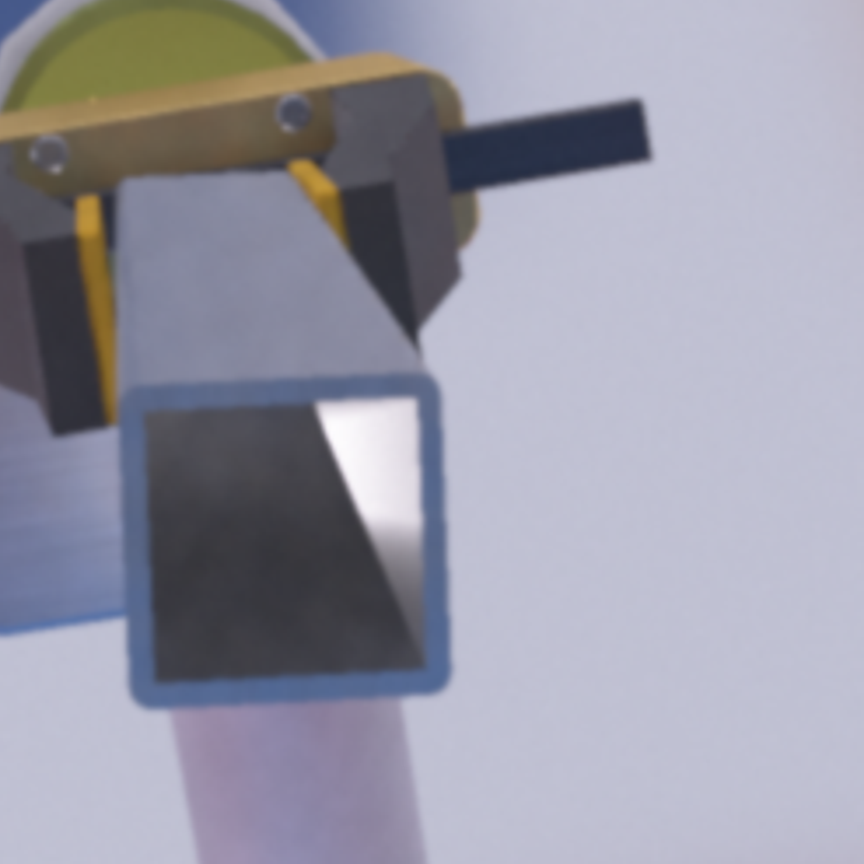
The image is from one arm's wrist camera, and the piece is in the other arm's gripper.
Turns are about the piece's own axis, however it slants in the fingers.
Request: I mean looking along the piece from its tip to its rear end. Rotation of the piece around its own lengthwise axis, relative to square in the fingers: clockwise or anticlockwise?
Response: clockwise

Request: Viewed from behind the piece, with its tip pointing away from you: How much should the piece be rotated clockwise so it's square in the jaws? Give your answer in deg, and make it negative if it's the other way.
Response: +7

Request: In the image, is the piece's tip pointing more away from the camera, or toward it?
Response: toward
